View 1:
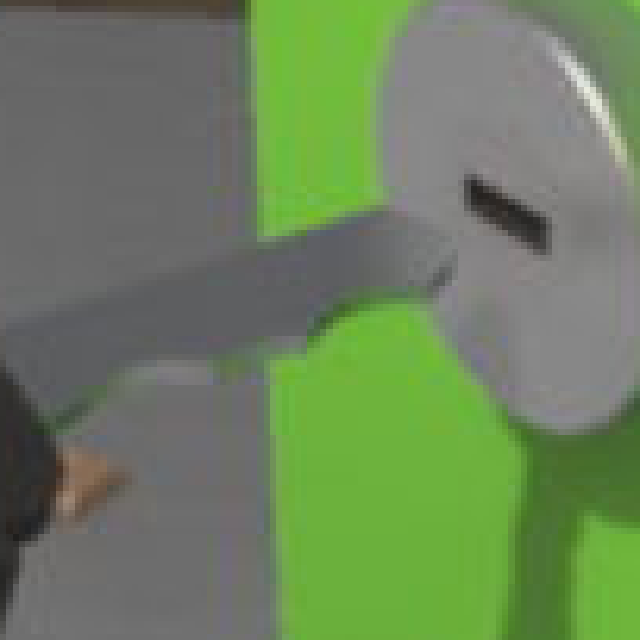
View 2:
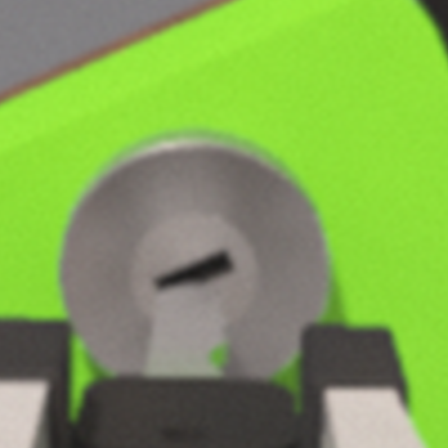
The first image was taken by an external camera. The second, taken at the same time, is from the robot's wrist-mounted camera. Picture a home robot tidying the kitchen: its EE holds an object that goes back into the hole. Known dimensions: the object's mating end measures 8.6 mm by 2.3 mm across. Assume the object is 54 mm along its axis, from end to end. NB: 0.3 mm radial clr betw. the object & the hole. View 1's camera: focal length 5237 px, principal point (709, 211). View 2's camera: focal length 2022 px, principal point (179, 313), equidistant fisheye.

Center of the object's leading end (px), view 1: (445, 249)
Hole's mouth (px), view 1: (507, 215)
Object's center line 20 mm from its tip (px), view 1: (190, 333)
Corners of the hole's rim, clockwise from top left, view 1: (465, 171), (548, 219), (549, 259), (466, 210)
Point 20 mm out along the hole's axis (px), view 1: (258, 302)
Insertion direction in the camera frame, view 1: [0.78, -0.29, 0.55]
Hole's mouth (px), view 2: (194, 274)
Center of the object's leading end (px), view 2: (197, 294)
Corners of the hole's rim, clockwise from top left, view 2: (152, 279), (225, 247), (236, 270), (162, 301)
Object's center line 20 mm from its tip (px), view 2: (192, 349)
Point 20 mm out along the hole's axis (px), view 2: (193, 326)
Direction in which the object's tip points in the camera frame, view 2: [0.03, -0.29, 0.96]
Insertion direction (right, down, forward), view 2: [0.01, -0.29, 0.96]
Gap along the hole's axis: 5 mm
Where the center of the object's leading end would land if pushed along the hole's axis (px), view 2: (197, 282)
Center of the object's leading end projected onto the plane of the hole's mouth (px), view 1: (507, 227)
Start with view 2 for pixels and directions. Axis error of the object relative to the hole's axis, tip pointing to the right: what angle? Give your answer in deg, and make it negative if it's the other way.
1
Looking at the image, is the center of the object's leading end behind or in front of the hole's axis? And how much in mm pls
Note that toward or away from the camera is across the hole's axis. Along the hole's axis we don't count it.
1 mm behind
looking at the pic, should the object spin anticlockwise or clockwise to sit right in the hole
anticlockwise
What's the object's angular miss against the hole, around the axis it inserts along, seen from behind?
25 degrees clockwise
